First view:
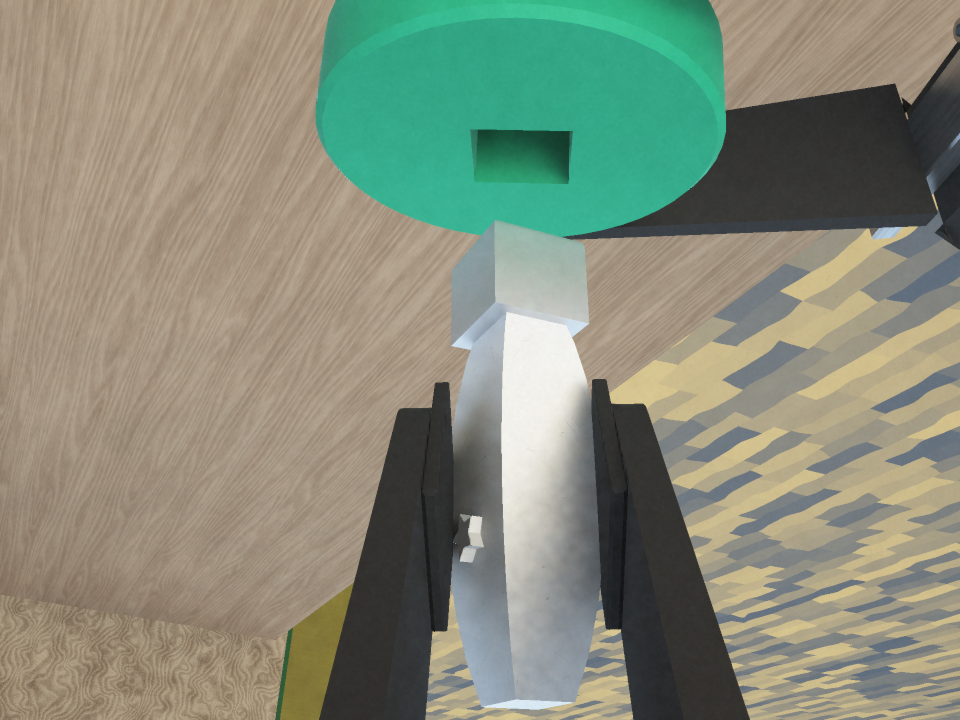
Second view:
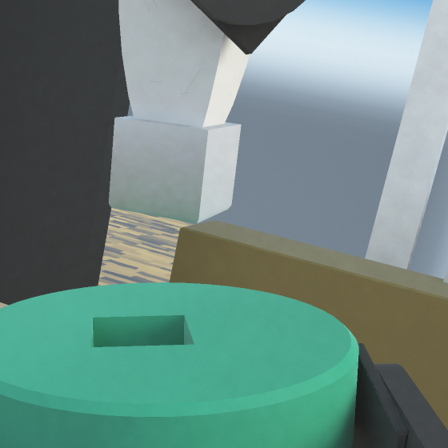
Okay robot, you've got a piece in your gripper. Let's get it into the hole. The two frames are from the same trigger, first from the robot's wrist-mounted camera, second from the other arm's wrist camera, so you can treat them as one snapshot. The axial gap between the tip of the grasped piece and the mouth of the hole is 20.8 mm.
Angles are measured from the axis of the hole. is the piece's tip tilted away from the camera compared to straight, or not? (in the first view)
yes
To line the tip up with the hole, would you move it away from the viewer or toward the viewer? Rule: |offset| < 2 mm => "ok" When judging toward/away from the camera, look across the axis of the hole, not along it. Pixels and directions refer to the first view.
Away
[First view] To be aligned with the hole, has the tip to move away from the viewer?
Yes
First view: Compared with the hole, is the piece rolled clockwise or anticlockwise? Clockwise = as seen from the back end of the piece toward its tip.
Clockwise
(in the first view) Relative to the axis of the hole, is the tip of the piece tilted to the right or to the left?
Left
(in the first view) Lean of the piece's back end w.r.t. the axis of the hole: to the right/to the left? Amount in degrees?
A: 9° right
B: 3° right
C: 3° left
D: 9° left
B
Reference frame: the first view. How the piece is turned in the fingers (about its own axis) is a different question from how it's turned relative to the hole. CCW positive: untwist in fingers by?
+28°
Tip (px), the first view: [516, 254]
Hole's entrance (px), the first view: [521, 157]
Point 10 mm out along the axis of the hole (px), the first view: [519, 210]
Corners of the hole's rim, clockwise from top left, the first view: [470, 129], [572, 131], [568, 184], [474, 182]
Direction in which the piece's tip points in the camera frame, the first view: [0.00, -0.90, 0.43]
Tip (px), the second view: [171, 208]
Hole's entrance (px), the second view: [140, 330]
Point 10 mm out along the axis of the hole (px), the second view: [139, 273]
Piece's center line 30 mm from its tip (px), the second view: [190, 16]
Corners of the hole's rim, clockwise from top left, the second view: [92, 317], [184, 315], [194, 344], [90, 347]
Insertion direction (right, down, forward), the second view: [0.01, 0.97, 0.25]
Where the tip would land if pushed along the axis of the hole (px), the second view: [172, 329]
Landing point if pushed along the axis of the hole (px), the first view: [521, 140]
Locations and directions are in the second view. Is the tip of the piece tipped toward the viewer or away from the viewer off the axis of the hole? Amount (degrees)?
Away, 3°
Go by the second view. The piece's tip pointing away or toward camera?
away
